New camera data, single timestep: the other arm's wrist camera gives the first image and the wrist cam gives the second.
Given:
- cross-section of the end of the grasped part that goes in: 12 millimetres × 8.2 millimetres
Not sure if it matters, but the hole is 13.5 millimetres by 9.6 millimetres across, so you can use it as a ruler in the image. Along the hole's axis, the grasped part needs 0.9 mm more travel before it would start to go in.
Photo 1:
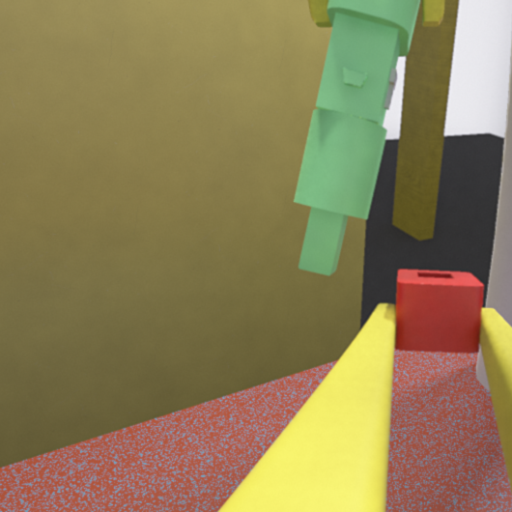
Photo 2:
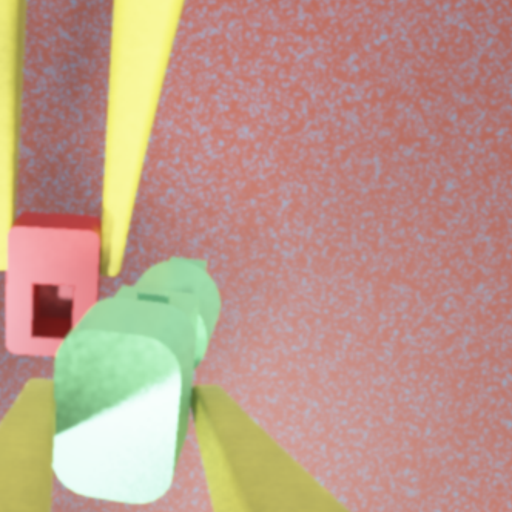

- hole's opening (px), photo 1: (435, 275)
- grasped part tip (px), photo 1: (317, 270)
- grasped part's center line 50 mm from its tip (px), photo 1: (360, 76)
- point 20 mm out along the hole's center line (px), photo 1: (439, 202)
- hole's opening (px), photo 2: (52, 311)
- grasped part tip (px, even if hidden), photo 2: (187, 283)
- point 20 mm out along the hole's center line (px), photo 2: (43, 340)
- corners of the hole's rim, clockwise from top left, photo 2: (32, 283), (73, 286), (71, 339), (31, 336)
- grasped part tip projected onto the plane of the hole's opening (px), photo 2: (186, 282)
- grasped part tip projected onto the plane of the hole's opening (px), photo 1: (317, 273)
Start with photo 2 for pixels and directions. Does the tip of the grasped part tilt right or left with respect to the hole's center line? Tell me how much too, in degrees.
right, 10.8 deg
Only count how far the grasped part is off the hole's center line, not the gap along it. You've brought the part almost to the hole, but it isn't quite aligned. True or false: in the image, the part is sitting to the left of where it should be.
False
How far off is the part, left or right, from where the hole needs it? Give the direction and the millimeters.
31 mm right
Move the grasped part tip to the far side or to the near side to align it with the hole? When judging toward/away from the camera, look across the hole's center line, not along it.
far side
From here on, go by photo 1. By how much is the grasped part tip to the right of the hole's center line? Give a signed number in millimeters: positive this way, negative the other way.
-32
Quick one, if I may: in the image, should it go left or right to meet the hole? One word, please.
right
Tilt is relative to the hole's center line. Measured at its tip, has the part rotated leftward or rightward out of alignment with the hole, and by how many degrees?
Leftward, 10.9°
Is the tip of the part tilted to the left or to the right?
The tip is tilted to the left.
